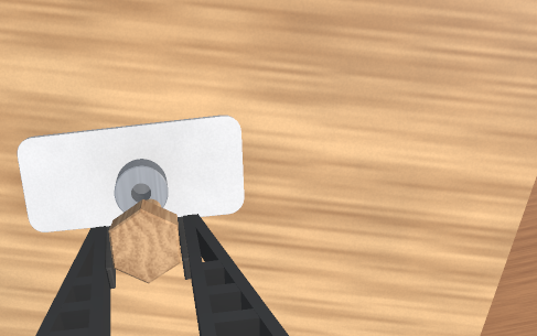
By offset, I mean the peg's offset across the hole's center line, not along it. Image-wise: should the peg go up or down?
Down

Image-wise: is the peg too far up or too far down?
Too far up

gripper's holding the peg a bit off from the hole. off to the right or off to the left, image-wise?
to the right

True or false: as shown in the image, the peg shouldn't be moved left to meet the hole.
False

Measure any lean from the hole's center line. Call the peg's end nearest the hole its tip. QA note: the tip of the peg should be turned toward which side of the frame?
Left
